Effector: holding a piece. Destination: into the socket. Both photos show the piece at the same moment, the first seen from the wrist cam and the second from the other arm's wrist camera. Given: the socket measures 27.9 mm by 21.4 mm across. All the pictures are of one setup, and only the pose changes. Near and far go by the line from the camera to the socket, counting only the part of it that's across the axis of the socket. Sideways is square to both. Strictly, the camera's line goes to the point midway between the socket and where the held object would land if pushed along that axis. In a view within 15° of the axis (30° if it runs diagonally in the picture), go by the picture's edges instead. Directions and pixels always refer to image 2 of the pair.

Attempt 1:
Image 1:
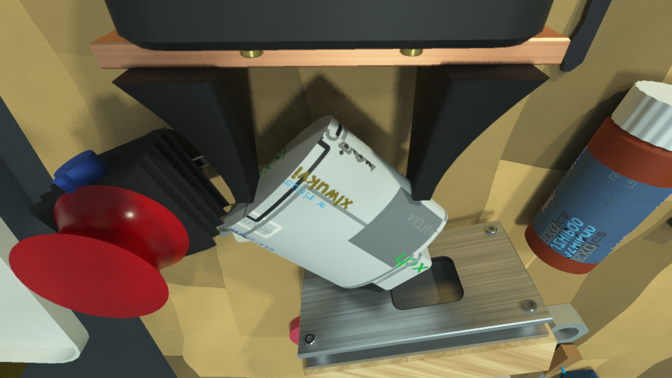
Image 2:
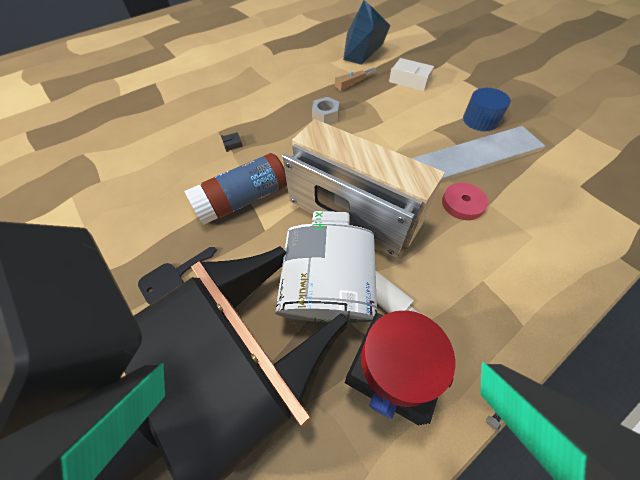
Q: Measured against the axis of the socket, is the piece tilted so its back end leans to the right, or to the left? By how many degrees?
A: 27° right
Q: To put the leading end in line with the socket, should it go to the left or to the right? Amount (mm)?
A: 7 mm left
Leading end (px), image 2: (331, 219)
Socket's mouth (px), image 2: (331, 202)
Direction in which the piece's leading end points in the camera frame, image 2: [0.06, -0.83, 0.56]

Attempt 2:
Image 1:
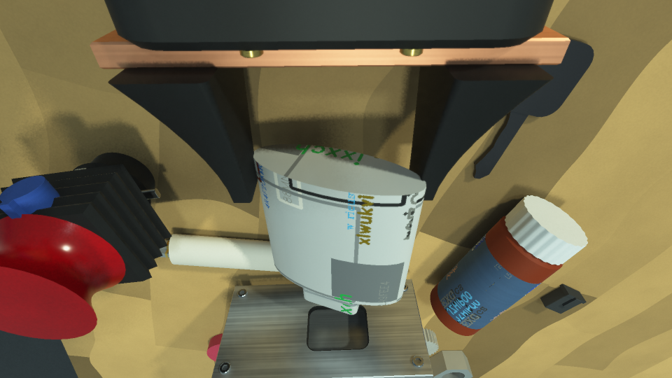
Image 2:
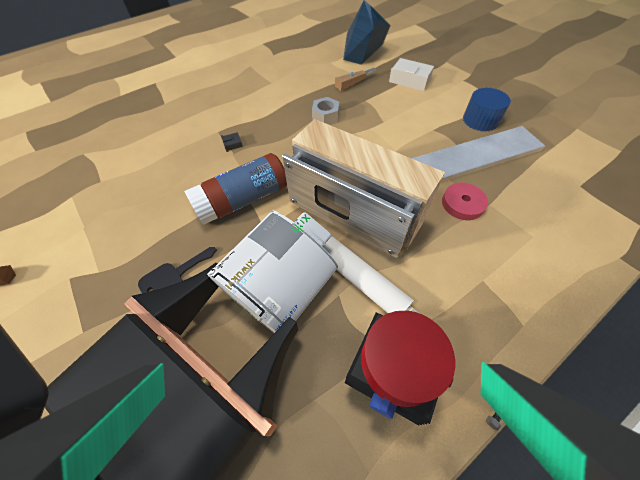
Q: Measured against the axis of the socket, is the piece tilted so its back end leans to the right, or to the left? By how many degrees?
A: 2° left
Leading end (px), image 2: (315, 227)
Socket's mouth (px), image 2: (331, 202)
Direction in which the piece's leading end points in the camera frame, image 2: [0.60, -0.68, 0.42]
